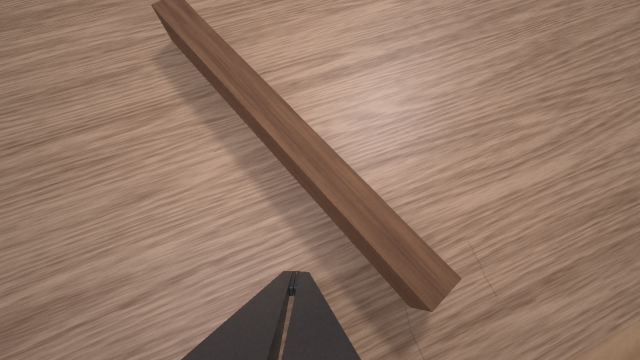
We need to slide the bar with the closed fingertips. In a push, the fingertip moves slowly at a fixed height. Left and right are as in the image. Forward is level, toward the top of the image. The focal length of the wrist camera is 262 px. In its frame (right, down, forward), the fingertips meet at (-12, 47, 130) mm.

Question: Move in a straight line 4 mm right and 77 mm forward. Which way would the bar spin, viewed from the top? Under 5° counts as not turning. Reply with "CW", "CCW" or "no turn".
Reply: CCW

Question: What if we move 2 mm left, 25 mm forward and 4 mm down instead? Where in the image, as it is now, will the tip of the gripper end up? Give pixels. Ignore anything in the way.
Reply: (295, 226)

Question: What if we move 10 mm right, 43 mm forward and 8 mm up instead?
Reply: (316, 186)

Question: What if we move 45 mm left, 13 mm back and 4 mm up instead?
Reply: (195, 304)
